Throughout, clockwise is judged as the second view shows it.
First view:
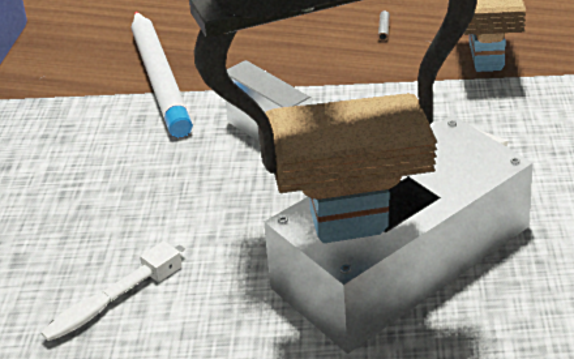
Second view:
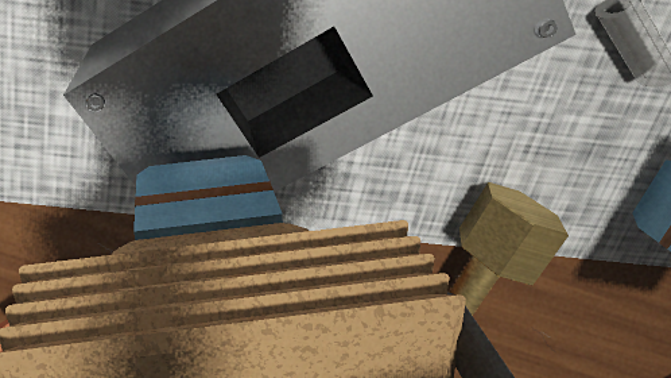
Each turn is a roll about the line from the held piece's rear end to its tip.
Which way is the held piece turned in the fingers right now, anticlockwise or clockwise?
Clockwise

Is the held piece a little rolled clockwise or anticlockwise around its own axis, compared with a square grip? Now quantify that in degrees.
Clockwise, 11 deg
